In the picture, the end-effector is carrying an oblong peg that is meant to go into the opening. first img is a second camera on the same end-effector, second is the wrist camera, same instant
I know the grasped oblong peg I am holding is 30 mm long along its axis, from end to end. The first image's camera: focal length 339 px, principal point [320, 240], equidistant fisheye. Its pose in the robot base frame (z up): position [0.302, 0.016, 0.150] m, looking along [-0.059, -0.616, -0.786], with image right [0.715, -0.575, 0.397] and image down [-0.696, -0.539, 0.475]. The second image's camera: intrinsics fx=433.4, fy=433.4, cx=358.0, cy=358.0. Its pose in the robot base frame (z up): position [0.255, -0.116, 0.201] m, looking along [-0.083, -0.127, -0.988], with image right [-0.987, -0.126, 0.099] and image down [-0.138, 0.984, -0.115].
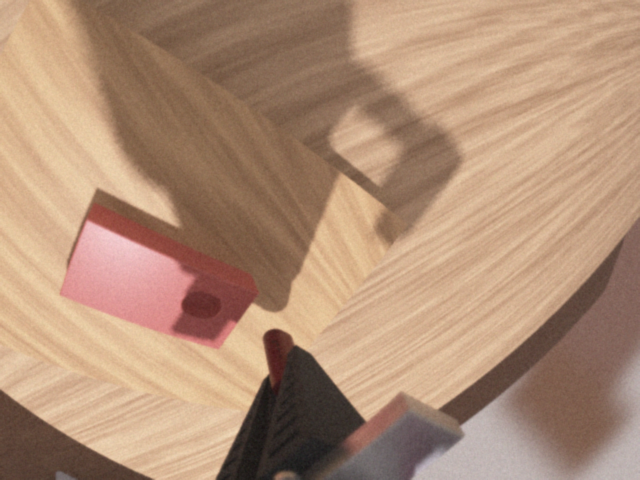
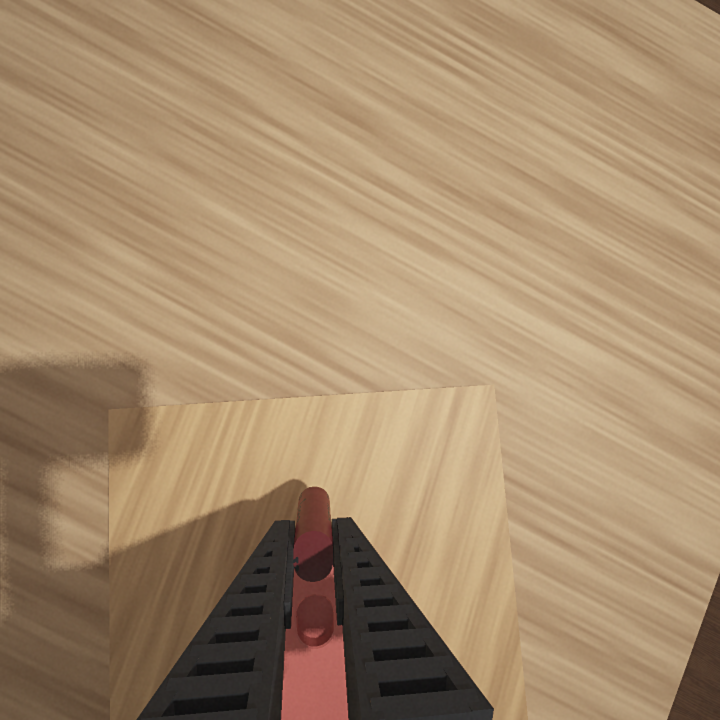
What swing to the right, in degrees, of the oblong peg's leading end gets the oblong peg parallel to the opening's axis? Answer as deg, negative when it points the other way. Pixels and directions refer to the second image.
0
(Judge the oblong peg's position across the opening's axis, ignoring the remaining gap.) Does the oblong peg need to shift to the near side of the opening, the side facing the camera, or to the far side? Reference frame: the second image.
far
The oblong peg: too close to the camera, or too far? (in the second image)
Too close
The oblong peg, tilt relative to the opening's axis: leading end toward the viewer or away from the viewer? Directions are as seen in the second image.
toward
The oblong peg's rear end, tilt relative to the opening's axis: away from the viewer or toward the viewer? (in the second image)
away
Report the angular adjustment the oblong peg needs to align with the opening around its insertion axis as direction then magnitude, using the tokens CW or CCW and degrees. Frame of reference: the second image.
CCW 3
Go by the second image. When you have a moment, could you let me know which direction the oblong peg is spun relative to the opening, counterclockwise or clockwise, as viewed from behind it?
Clockwise
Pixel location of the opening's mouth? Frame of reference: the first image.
[201, 306]
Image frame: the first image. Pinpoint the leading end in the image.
[277, 339]
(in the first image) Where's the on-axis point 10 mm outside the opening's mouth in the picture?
[205, 324]
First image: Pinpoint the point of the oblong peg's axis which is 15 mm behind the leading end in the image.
[283, 362]
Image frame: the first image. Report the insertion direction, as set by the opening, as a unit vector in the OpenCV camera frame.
[-0.40, -0.47, 0.79]
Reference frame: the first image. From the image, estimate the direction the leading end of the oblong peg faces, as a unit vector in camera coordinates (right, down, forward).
[-0.25, -0.37, 0.89]
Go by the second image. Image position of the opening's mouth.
[315, 621]
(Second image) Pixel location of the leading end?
[314, 506]
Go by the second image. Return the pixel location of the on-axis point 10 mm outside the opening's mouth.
[315, 637]
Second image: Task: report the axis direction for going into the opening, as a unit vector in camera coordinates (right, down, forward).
[-0.10, 0.11, 0.99]
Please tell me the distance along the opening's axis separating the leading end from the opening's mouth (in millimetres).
3.6 mm
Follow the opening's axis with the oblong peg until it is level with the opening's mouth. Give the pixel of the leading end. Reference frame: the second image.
[314, 504]
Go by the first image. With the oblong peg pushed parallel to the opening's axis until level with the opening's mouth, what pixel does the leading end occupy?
[275, 333]
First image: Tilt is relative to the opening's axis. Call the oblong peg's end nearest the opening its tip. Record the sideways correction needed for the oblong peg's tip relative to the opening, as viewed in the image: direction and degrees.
Left, 8°
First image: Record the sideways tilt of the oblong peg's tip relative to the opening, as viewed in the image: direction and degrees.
Right, 8°
